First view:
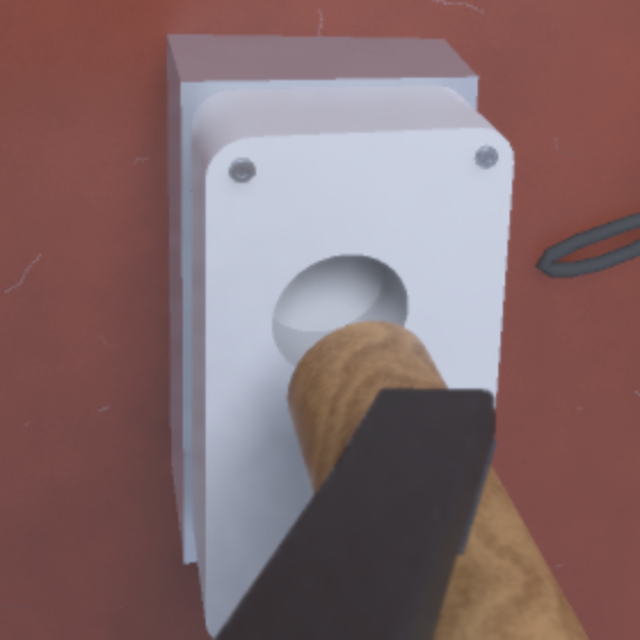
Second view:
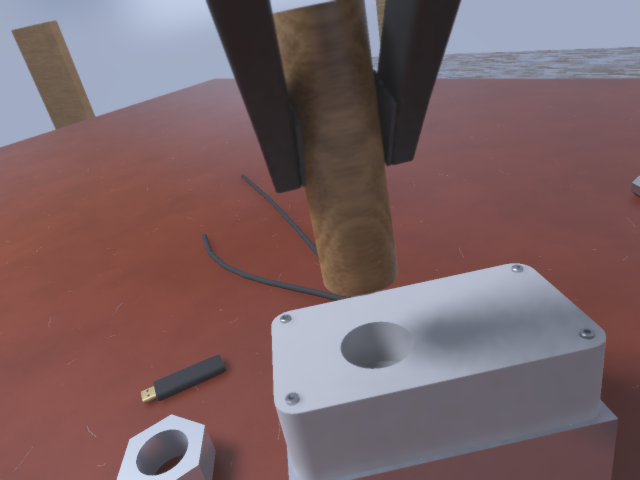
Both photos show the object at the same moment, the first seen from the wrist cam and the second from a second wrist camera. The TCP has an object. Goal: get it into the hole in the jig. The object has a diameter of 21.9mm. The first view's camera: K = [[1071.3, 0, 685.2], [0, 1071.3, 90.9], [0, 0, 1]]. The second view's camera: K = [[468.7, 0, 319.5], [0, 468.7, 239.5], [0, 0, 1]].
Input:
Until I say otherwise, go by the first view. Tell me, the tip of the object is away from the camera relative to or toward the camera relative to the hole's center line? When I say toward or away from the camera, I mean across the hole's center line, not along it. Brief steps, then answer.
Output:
The first view: tip at (361, 385), hole at (342, 315)
The second view: tip at (360, 275), hole at (376, 343)
Let g be the gap along the axis, d the offset away from the first view's camera, and s the offset to the right in the first view
s ≈ -1.5 mm
In the first view it looks 11.1 mm out along the axis: 0.49 g + 0.87 d + 0.01 s = 11.1
In the second view it looks 19.9 mm out along the axis: 0.79 g + 0.3 d + 0.54 s = 19.9
Solving: g = 27.2 mm, d = -2.5 mm
Answer: Toward
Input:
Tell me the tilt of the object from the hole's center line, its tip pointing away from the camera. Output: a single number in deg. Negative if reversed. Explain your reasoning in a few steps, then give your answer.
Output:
If it were straight, the object would be seen about 33° from end-on
It's seen about 33° from end-on
Its back end leans 33 - 33 = 0°
Answer: 0
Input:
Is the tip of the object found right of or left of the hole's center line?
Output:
Left
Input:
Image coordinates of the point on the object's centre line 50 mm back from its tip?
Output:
(454, 602)
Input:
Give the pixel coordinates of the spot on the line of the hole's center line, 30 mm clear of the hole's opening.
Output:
(380, 402)
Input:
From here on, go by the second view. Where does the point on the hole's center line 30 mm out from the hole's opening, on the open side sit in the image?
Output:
(363, 262)
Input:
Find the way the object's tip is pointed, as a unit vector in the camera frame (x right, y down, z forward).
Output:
[0.18, 0.89, 0.42]
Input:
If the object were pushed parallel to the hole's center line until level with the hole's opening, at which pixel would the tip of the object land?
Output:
(372, 349)
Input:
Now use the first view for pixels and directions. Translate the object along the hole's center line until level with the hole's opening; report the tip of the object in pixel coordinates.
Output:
(328, 307)
